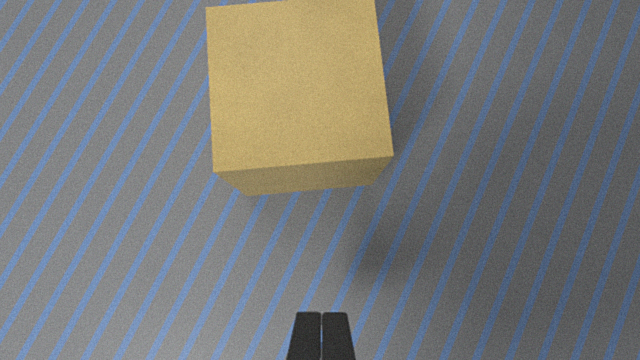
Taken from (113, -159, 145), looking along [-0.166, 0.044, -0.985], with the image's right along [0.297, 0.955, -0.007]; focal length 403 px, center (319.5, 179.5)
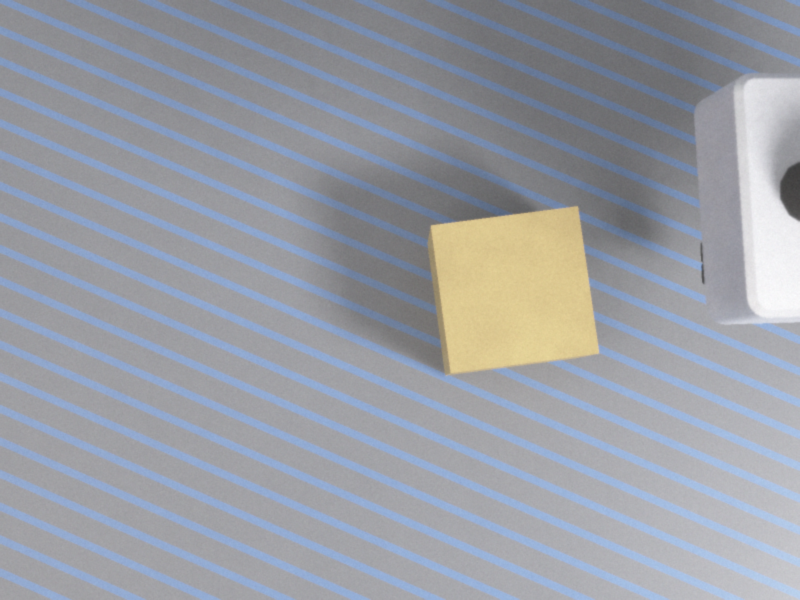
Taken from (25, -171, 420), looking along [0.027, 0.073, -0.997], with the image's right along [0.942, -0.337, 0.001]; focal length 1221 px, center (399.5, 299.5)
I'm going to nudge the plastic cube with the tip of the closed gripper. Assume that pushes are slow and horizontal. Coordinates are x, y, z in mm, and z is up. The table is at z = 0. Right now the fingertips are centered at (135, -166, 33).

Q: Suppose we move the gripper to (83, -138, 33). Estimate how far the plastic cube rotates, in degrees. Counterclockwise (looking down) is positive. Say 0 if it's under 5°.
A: 23

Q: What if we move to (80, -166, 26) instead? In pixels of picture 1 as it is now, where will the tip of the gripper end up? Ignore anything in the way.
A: (267, 151)

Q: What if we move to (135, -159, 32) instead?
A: (345, 328)

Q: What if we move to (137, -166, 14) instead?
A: (324, 330)

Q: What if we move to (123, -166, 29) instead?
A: (309, 292)

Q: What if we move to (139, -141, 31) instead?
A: (413, 320)

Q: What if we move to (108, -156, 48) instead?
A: (328, 224)
